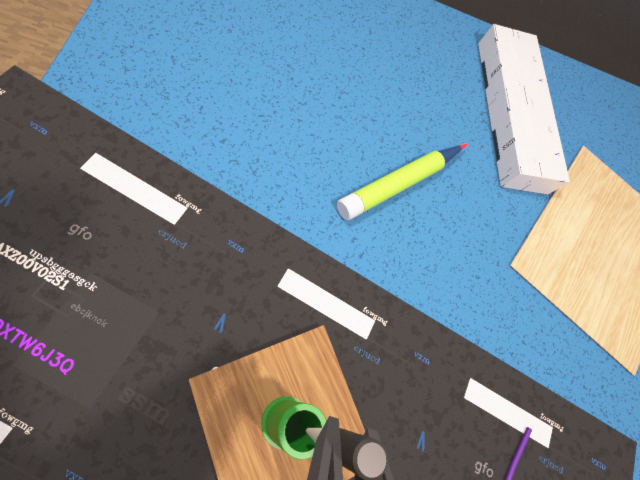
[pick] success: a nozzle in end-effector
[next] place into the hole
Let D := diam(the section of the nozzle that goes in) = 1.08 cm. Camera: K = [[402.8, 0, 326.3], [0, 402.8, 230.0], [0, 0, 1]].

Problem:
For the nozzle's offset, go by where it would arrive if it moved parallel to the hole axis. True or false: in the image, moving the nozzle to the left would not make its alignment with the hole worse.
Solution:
True
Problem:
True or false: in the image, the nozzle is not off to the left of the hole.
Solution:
True
